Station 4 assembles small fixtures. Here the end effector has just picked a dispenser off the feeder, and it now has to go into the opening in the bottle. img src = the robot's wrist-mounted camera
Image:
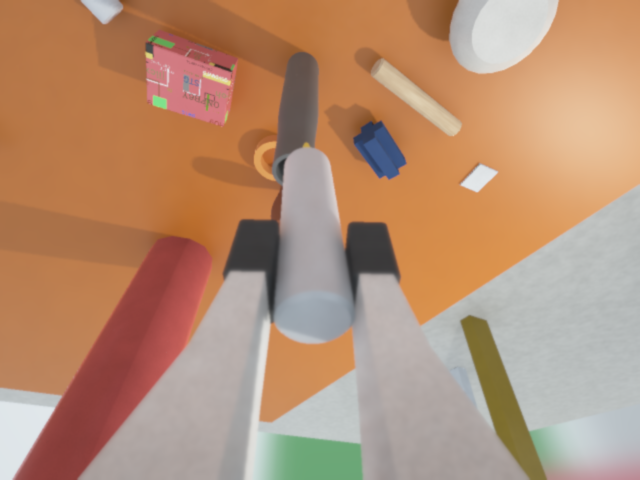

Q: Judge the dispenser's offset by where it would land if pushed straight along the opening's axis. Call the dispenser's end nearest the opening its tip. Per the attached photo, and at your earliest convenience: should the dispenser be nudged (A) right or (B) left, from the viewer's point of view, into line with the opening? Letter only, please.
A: B
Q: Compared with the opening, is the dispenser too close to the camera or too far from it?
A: Too close
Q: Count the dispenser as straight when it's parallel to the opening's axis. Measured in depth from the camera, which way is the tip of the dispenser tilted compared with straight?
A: Away from the camera
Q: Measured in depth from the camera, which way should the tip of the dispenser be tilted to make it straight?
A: Toward the camera
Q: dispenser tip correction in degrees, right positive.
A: 2
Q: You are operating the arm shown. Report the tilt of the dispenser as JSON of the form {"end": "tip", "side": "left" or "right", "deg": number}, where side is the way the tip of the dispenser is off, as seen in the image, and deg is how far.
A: {"end": "tip", "side": "left", "deg": 2}
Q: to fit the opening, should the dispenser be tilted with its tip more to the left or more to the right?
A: right
